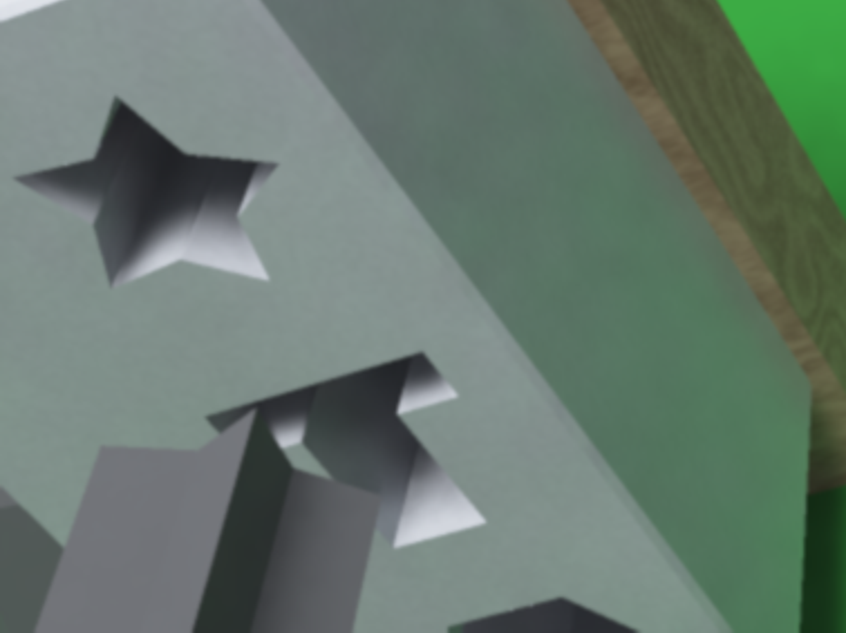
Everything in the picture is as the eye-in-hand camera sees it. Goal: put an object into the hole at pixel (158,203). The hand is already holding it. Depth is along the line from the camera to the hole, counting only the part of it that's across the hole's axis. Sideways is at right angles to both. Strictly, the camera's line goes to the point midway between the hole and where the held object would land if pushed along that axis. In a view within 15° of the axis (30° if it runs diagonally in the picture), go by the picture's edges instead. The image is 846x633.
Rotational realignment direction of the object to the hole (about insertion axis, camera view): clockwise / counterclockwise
counterclockwise
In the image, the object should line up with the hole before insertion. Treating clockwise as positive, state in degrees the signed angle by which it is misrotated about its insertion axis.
+22°
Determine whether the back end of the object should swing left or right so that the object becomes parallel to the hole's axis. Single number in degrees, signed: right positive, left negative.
-2
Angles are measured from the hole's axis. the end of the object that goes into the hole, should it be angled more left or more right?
right
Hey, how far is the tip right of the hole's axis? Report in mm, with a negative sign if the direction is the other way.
11.9
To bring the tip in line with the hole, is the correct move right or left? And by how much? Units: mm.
11.9 mm left
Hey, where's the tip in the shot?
(237, 498)
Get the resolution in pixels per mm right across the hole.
14.3
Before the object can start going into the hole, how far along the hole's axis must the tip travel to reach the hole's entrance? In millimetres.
23.1 mm
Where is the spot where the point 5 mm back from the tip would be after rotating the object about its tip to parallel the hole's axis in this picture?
(217, 560)
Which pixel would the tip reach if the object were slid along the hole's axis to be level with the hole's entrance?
(318, 250)
